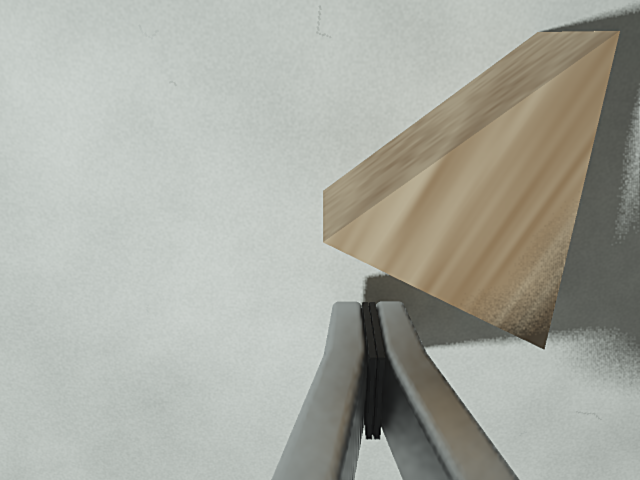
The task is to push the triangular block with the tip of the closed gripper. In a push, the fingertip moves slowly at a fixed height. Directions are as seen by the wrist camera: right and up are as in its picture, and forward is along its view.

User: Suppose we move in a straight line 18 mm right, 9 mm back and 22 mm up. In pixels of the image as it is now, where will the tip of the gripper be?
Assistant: (456, 240)

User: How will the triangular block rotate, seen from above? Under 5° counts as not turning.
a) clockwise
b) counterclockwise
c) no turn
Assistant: b

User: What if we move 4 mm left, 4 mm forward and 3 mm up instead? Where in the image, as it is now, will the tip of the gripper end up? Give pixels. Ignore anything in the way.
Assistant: (347, 324)
